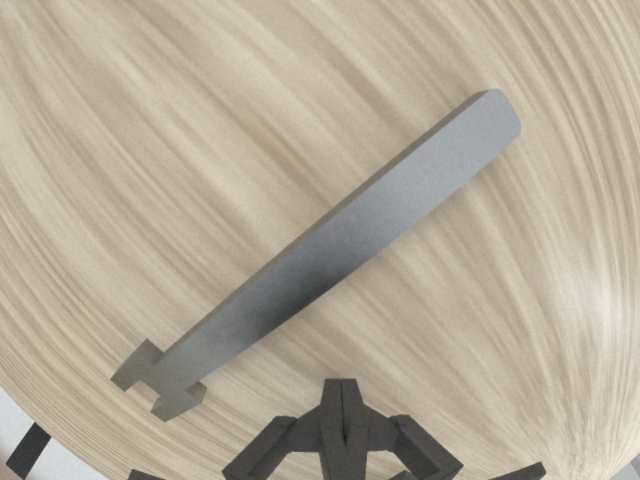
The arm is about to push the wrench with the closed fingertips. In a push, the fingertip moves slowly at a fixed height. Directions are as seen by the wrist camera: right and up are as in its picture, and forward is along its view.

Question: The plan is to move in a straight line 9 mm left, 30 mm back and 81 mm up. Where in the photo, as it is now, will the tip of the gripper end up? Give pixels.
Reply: (317, 173)

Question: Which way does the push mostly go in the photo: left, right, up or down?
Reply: up

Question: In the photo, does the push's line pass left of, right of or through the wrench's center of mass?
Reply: Right of it

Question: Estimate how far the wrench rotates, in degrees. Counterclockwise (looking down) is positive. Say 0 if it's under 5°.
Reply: 19

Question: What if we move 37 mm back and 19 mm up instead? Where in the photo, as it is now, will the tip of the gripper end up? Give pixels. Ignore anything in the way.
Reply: (349, 395)

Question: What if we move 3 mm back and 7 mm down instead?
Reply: (339, 407)
